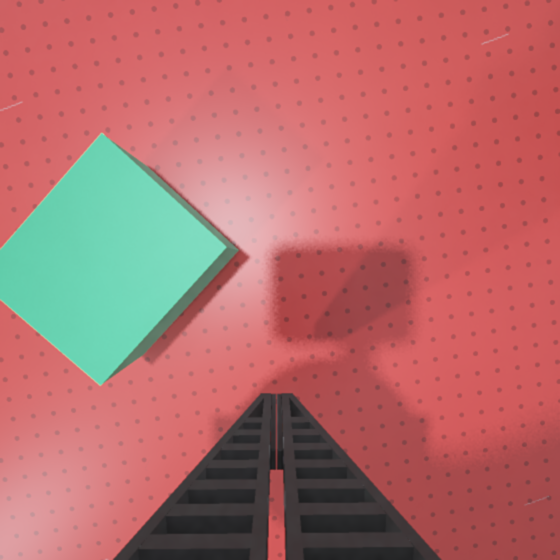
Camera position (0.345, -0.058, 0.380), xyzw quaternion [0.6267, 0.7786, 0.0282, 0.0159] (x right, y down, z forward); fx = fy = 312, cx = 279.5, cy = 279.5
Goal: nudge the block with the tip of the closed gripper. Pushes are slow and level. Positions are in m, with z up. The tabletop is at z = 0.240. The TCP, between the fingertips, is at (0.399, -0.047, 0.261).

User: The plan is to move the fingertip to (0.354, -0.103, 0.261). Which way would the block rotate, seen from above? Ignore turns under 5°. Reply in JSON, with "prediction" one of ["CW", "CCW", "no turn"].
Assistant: {"prediction": "CCW"}
